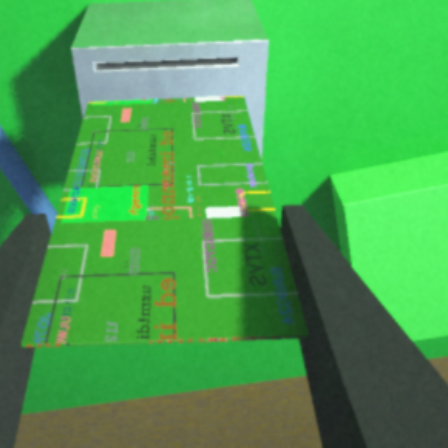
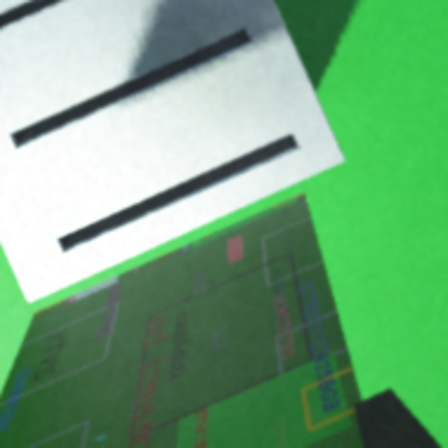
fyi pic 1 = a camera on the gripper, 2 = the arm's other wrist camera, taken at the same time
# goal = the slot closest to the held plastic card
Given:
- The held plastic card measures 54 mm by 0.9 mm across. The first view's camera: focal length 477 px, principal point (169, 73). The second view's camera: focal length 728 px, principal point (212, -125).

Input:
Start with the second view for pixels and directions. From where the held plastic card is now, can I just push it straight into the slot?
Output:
Yes. It's lined up and straight, so push it straight in.
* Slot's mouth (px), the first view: (166, 64)
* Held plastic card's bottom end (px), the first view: (165, 99)
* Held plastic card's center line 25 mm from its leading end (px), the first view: (165, 143)
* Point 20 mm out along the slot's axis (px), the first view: (165, 90)
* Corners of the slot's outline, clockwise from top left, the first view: (94, 64), (237, 58), (237, 64), (95, 70)
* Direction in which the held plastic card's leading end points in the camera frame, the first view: [0.00, -0.48, 0.88]
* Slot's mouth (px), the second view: (178, 193)
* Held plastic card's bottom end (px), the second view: (170, 253)
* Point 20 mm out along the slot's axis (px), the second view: (172, 238)
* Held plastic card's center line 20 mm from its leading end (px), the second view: (161, 320)
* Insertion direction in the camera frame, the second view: [0.01, 0.00, 1.00]
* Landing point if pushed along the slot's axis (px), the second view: (177, 192)
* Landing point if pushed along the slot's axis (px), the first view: (166, 64)
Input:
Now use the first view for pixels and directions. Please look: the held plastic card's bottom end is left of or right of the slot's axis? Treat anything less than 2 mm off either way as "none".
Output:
none
